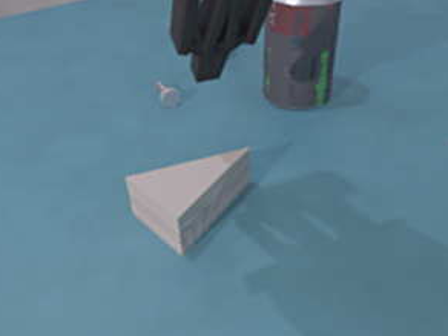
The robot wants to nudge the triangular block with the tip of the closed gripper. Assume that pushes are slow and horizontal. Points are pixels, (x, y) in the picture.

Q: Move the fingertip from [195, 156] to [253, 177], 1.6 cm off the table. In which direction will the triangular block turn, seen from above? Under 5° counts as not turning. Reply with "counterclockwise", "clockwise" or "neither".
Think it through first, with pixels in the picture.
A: In the picture, it goes mostly right.
The center of mass is at [188, 197].
The push's line passes above the center of mass.
Pushing right, above the center of mass, turns it clockwise.
Answer: clockwise
